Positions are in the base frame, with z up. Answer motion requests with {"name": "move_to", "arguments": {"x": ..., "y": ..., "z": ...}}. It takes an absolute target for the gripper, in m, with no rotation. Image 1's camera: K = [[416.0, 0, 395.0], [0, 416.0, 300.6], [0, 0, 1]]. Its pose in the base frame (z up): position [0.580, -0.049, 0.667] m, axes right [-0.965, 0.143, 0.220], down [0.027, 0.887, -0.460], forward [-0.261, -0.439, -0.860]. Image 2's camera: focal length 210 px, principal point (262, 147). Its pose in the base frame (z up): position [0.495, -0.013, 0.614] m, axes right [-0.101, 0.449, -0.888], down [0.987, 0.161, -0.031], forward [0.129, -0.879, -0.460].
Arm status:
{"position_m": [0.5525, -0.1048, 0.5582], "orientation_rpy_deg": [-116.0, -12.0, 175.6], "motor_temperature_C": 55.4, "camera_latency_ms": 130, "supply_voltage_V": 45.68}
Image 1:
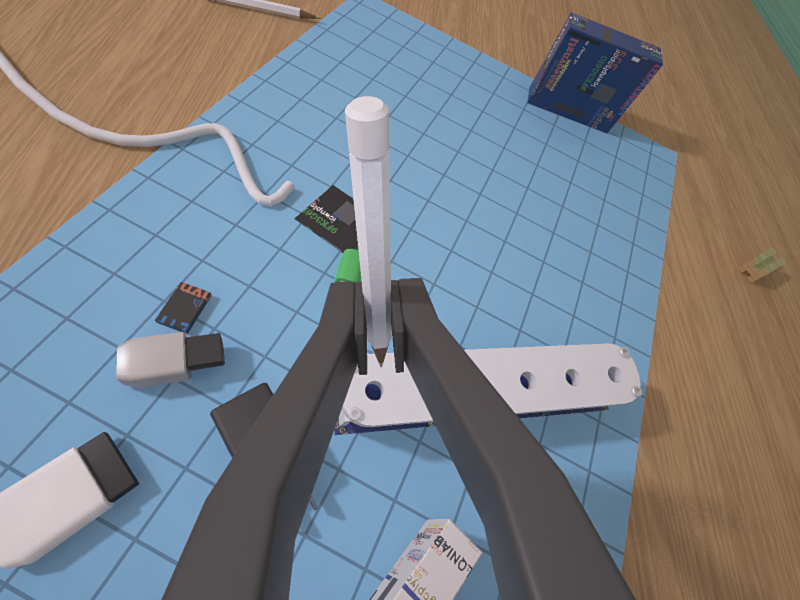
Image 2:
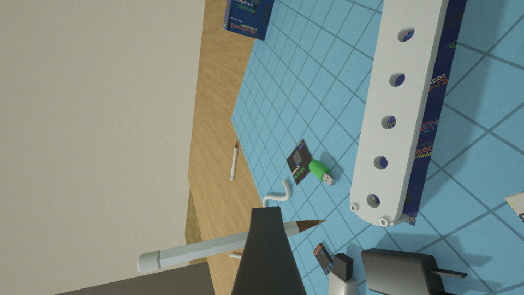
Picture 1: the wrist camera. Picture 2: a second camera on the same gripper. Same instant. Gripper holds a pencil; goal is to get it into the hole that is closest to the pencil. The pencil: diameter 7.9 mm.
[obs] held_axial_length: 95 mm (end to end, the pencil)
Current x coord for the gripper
0.5525 m
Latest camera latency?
130 ms
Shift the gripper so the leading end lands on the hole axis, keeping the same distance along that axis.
{"name": "move_to", "arguments": {"x": 0.5465, "y": -0.1038, "z": 0.5581}}
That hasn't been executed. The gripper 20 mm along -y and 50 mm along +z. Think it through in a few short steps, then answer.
Now at [0.5525, -0.1048, 0.5582]
Move by [0.0000, -0.0200, 0.0500]
x: 0.5525 + 0.0000 = 0.5525
y: -0.1048 - 0.0200 = -0.1248
z: 0.5582 + 0.0500 = 0.6082
So: {"name": "move_to", "arguments": {"x": 0.5525, "y": -0.1248, "z": 0.6082}}
